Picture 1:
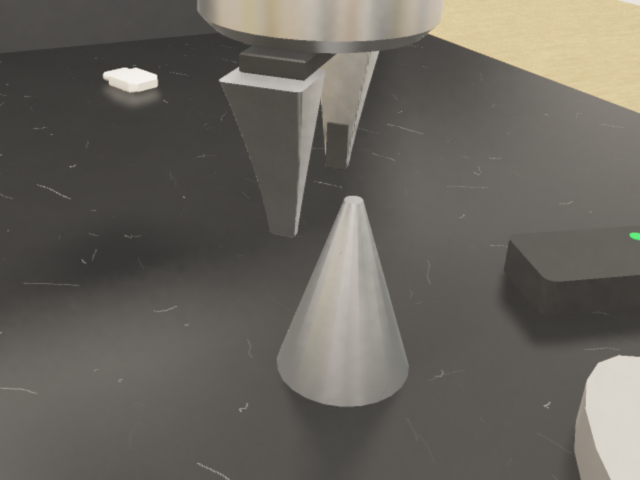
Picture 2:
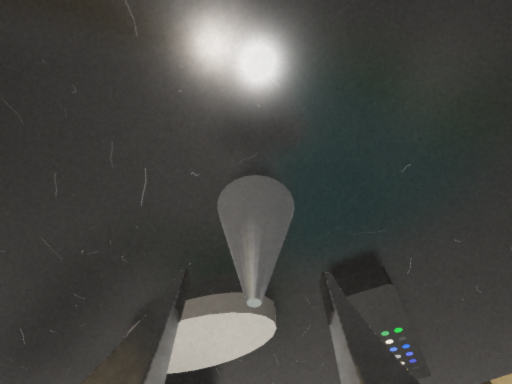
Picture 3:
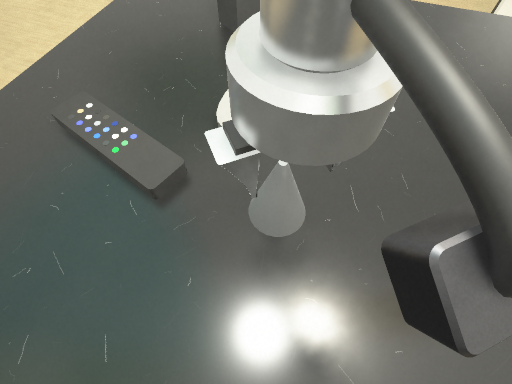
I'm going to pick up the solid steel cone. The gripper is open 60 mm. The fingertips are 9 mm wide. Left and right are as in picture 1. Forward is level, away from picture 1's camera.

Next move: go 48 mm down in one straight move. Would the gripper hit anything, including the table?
No.
